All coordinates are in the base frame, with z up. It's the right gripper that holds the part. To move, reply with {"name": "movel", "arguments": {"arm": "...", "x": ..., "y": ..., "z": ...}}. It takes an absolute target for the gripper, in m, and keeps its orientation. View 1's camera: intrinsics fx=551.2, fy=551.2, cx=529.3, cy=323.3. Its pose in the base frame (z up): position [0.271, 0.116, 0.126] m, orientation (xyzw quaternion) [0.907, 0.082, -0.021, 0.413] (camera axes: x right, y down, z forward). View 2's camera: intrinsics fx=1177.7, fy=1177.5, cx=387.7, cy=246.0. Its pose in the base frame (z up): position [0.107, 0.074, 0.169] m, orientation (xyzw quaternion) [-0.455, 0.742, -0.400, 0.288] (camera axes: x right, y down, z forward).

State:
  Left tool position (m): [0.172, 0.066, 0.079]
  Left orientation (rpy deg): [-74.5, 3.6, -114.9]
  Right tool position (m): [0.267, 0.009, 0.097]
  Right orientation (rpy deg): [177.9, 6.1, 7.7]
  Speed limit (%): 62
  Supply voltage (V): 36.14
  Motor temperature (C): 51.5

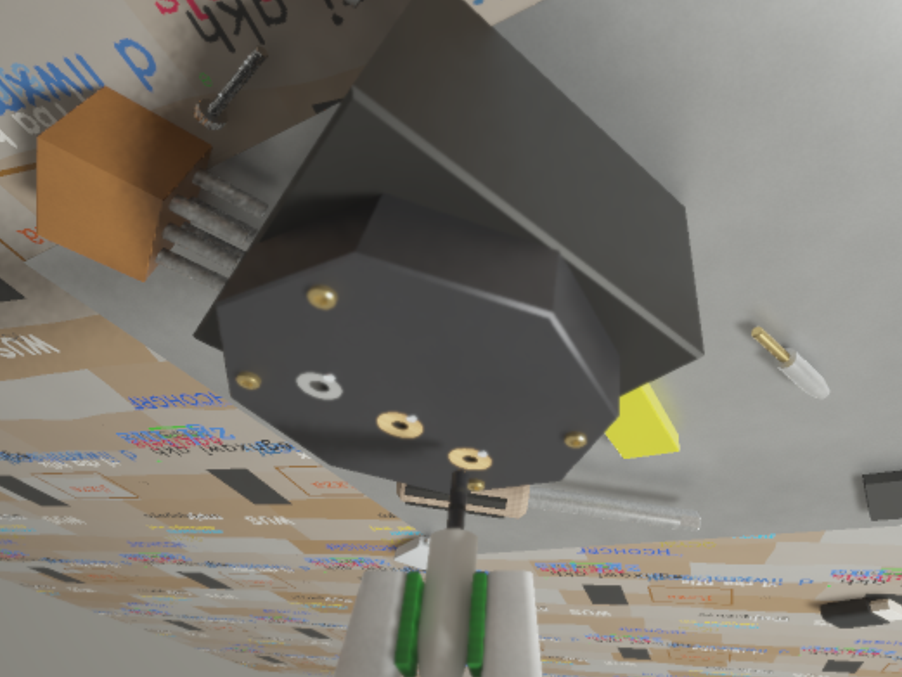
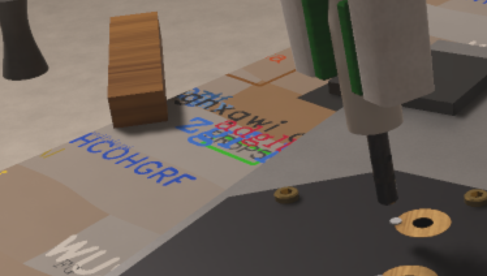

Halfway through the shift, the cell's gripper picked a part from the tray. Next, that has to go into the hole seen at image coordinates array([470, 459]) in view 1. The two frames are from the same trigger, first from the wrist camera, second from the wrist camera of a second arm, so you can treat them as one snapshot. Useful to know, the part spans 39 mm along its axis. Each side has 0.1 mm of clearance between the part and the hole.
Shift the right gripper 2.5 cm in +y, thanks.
{"name": "movel", "arguments": {"arm": "right", "x": 0.267, "y": 0.034, "z": 0.097}}
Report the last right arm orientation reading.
[177.9, 6.1, 7.7]
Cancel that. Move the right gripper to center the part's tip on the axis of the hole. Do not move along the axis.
{"name": "movel", "arguments": {"arm": "right", "x": 0.268, "y": 0.002, "z": 0.097}}
